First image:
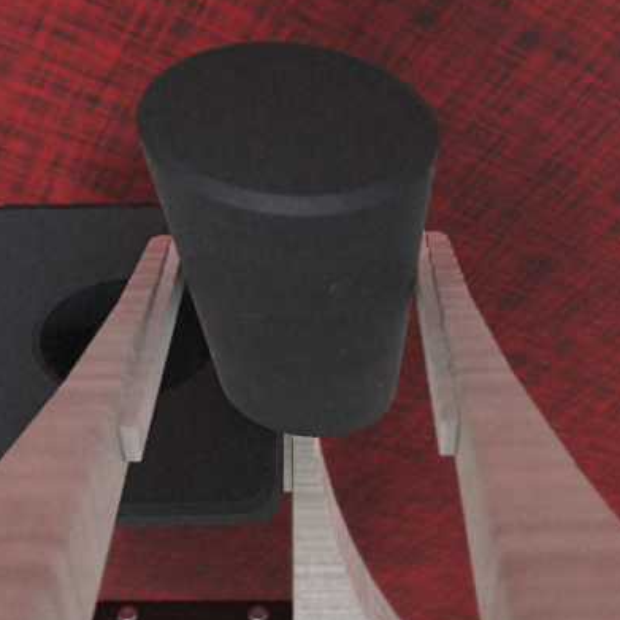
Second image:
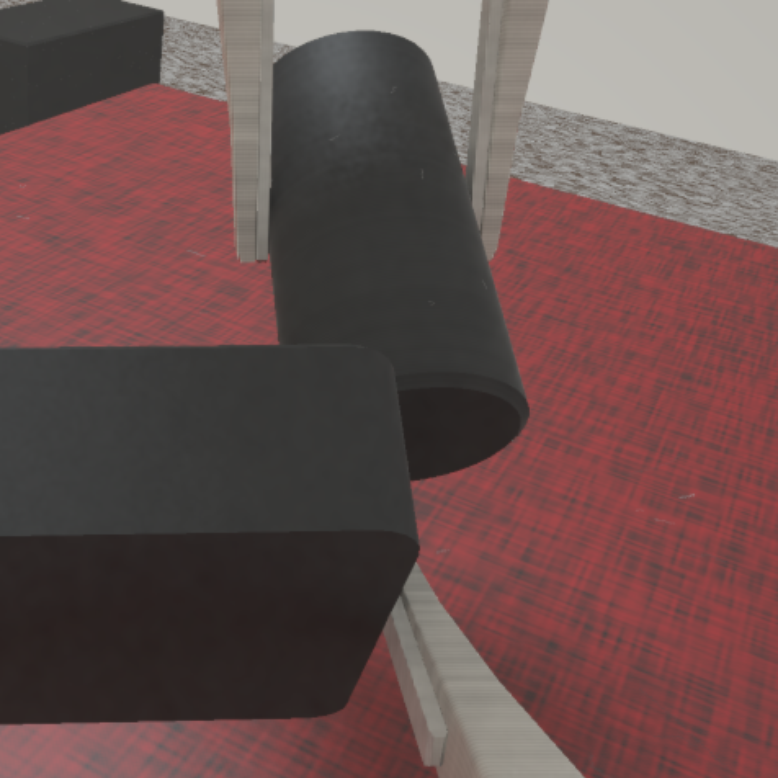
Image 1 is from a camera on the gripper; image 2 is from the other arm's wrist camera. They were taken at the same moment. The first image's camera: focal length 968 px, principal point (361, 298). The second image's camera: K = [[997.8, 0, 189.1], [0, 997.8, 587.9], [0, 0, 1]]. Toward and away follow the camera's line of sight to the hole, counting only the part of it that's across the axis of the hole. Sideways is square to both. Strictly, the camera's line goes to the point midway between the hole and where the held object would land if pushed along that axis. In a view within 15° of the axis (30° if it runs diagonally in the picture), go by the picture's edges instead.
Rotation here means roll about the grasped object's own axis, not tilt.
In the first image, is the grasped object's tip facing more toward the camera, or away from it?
away
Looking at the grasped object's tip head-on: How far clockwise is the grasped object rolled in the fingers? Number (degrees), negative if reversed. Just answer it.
-9
